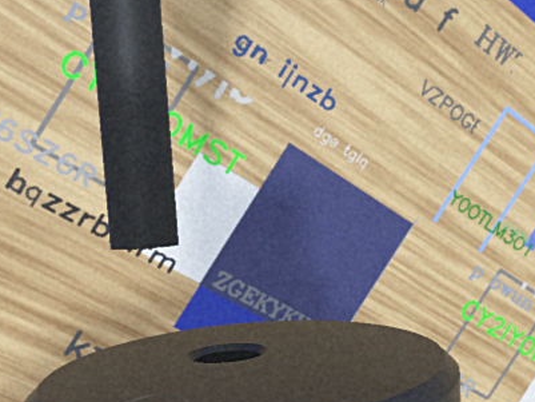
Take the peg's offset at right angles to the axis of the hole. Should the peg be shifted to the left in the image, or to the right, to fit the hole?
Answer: It should be shifted to the right.

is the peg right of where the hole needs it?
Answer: no
